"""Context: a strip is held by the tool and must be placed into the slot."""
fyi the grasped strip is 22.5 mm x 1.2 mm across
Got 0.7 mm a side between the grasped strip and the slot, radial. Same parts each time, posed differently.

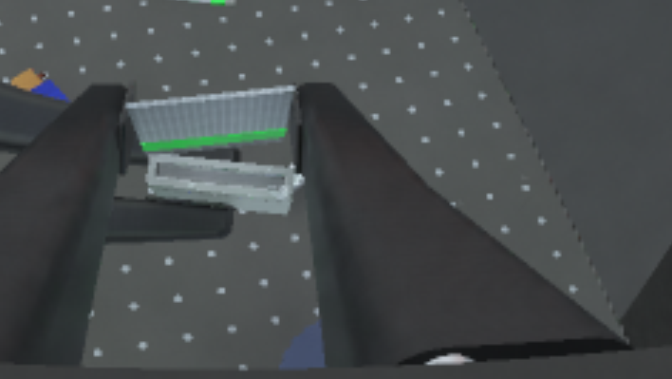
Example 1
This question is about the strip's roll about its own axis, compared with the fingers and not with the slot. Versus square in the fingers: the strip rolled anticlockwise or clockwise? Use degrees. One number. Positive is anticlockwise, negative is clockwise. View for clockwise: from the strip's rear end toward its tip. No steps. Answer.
6.0
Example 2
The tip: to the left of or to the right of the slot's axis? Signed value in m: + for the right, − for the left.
-0.0002
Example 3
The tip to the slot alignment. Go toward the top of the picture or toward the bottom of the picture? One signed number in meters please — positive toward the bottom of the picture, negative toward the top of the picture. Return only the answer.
0.0021
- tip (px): [214, 145]

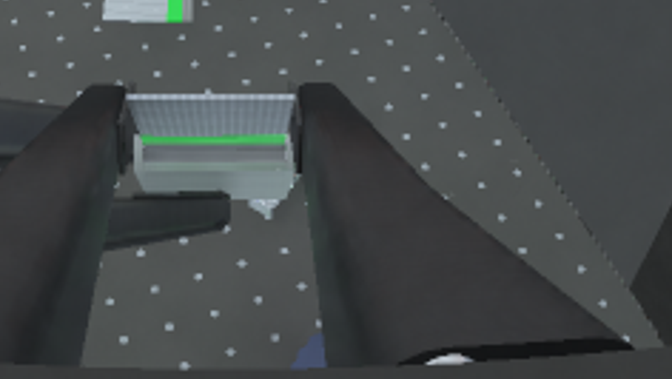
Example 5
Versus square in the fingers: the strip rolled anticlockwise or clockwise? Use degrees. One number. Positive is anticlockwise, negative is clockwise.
0.0
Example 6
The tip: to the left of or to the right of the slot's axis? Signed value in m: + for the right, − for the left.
0.0000
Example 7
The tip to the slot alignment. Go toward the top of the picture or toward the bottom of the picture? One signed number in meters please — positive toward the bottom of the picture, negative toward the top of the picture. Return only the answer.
0.0000
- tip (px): [214, 145]

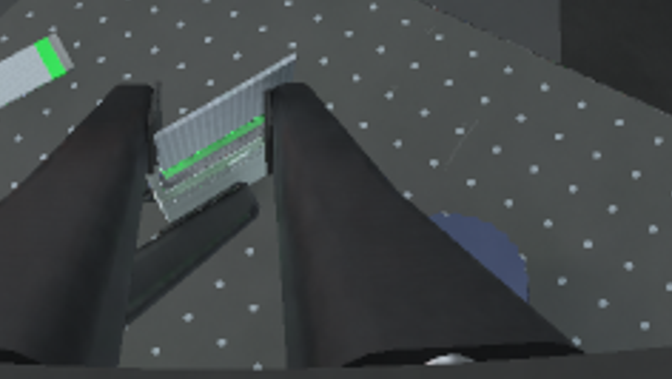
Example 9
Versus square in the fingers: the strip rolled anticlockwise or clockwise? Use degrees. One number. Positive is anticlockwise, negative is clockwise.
30.6
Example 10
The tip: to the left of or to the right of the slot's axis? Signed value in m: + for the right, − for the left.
0.0001
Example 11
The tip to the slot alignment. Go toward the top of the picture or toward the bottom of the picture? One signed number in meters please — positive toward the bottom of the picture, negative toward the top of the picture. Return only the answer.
-0.0002
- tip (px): [225, 145]
